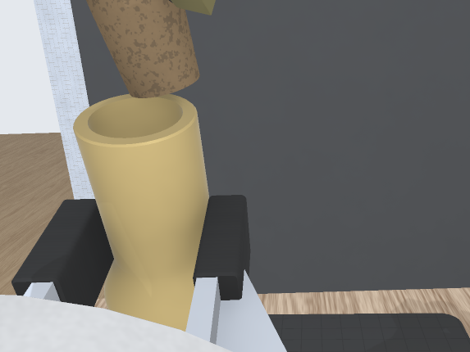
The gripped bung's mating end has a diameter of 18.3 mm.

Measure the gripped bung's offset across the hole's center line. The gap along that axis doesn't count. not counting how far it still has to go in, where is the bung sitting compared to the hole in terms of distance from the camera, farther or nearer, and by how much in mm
farther, 11.2 mm
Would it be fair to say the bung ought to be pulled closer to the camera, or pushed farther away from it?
pulled
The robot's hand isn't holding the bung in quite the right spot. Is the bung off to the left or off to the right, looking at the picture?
It's off to the right.
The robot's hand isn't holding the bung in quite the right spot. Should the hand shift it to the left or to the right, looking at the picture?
It should shift it to the left.
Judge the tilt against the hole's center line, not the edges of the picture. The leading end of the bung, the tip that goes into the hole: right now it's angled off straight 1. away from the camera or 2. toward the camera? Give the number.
2
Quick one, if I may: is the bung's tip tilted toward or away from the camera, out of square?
Toward
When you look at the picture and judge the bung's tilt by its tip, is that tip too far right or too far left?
The tip is too far right.
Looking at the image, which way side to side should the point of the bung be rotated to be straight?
Left
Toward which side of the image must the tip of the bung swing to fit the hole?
Left
